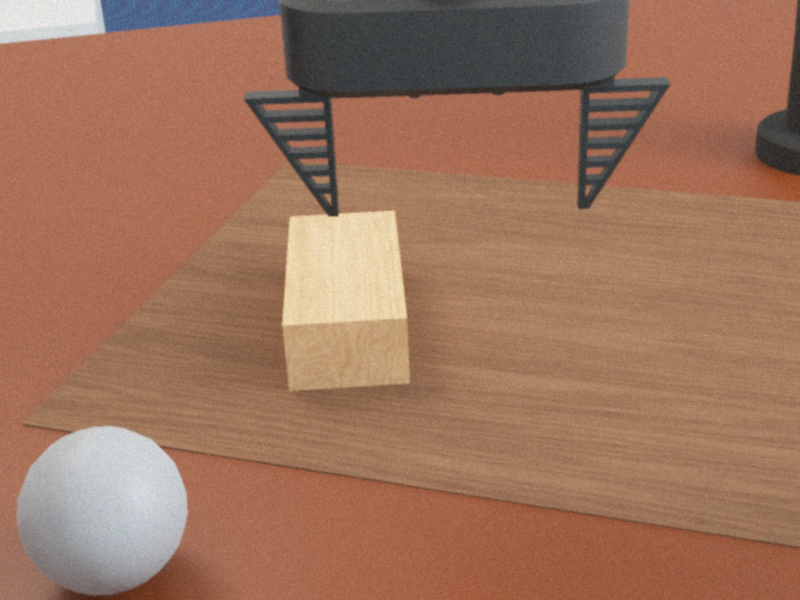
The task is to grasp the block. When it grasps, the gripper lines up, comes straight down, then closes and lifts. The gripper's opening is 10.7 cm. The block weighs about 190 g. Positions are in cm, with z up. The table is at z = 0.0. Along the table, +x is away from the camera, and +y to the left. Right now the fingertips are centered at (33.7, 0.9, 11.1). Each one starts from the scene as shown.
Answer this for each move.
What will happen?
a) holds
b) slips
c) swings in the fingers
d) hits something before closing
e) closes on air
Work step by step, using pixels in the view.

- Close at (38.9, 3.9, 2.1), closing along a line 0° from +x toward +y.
Open fingertips: (399, 383) and (399, 280)
Their height above the table: 2.1 cm
Way in: a finger hits the block at (393, 251).
Answer: d

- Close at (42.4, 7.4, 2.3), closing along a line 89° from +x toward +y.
Open fingertips: (238, 298) and (433, 293)
Their height above the table: 2.3 cm
Way in: clear.
The fingers overlap it by 1.6 cm from their tips.
Width at the pads: 6.2 cm
Once gripped, the pads press on it head-on.
Weight: about 190 g
Center of mass: (345, 294), 0.9 cm horizontally from the middle of where it's gripped
The pads can hold that.
Answer: a

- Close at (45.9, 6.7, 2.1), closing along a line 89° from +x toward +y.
Open fingertips: (257, 272) and (443, 267)
Their height above the table: 2.1 cm
Way in: clear.
The fingers overlap it by 1.8 cm from their tips.
Width at the pads: 6.2 cm
Once gripped, the pads press on it head-on.
Weight: about 190 g
Center of mass: (345, 294), 2.6 cm horizontally from the middle of where it's gripped
The pads can hold that.
Answer: a

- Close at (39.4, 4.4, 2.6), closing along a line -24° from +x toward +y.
Open fingertips: (342, 367) and (428, 272)
Their height above the table: 2.6 cm
Way in: clear.
The fingers overlap it by 1.3 cm from their tips.
They meet a corner or a slope.
That's too steep for friction to hold.
Answer: b

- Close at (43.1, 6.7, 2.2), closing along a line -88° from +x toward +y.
Open fingertips: (251, 296) and (444, 285)
Their height above the table: 2.2 cm
Way in: clear.
The fingers overlap it by 1.7 cm from their tips.
Width at the pads: 6.1 cm
Once gripped, the pads press on it head-on.
Weight: about 190 g
Center of mass: (345, 294), 0.1 cm horizontally from the middle of where it's gripped
The pads can hold that.
Answer: a

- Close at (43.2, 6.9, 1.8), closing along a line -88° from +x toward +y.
Open fingertips: (249, 301) and (441, 291)
Their height above the table: 1.8 cm
Way in: clear.
The fingers overlap it by 2.1 cm from their tips.
Width at the pads: 6.1 cm
Once gripped, the pads press on it head-on.
Weight: about 190 g
Center of mass: (345, 294), 0.1 cm horizontally from the middle of where it's gripped
The pads can hold that.
Answer: a
